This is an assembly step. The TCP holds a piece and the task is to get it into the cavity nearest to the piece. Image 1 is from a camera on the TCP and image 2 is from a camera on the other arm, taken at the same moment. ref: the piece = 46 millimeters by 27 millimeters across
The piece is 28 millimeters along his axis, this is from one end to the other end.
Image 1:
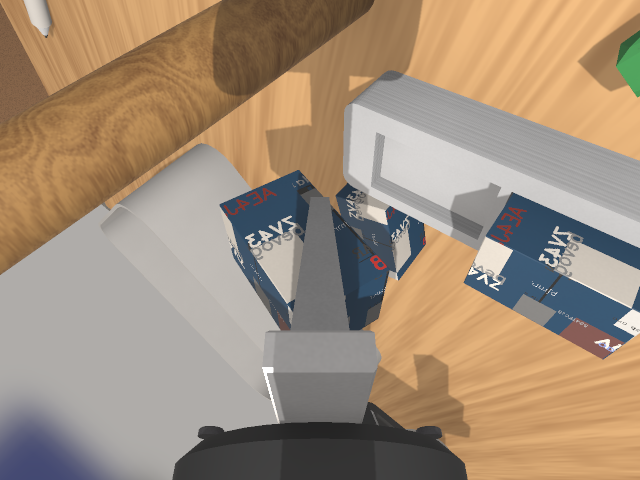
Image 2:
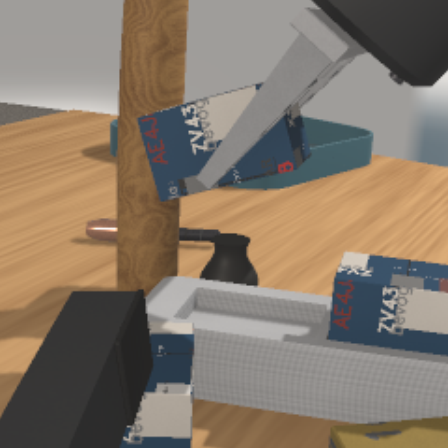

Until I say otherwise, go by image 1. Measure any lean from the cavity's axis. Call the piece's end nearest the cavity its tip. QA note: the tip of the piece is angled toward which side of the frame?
Right
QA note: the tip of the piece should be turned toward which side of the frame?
Left
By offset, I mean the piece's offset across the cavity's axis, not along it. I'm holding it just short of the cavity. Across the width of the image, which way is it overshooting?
To the left.
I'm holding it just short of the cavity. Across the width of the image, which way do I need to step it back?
To the right.
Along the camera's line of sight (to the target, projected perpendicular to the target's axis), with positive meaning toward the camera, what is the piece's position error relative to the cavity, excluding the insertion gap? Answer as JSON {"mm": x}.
{"mm": 3}
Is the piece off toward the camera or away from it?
toward
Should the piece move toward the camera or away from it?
away
